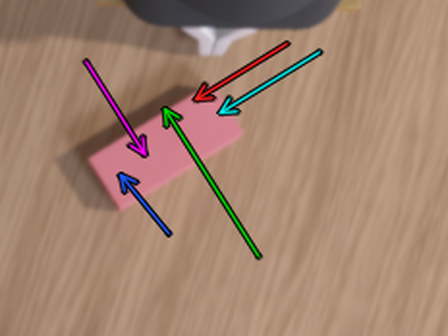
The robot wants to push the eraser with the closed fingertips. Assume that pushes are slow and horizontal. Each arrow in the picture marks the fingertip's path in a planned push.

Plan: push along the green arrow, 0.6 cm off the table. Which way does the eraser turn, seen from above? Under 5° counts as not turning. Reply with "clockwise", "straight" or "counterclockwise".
counterclockwise
